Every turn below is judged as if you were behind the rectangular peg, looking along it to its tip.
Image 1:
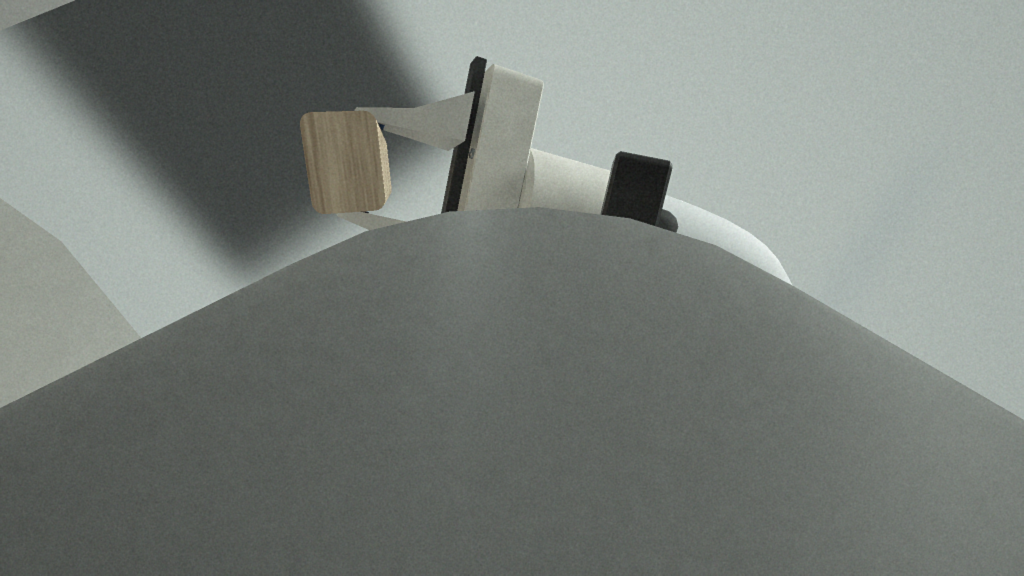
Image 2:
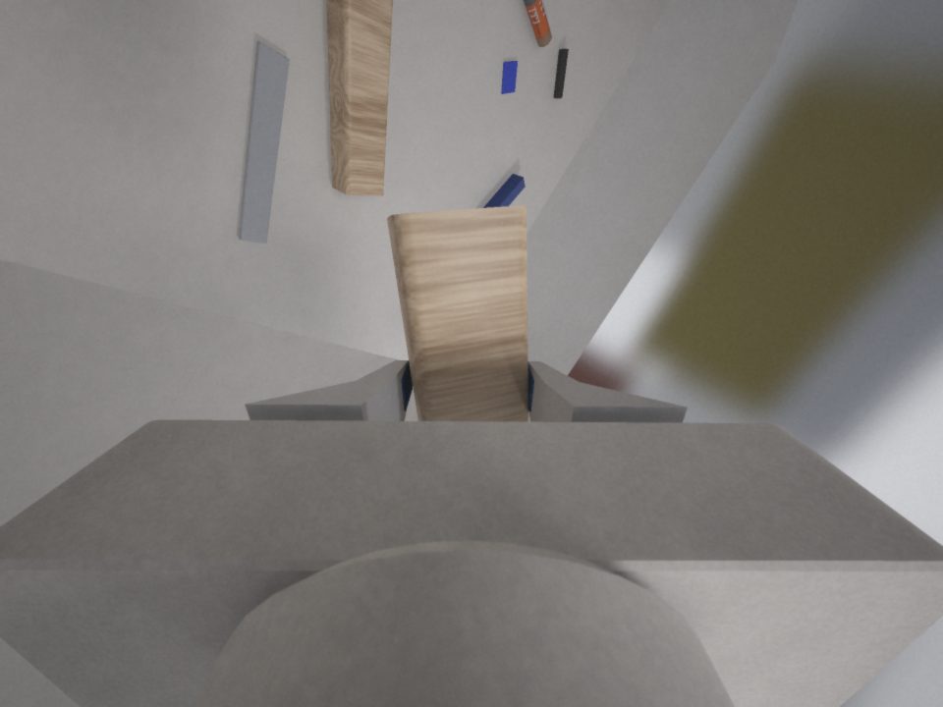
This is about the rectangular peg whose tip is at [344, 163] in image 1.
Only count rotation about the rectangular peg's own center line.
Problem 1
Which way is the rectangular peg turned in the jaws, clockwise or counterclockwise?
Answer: Clockwise

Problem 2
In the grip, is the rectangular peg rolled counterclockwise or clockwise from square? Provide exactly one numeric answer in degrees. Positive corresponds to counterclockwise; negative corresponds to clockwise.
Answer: -16.5
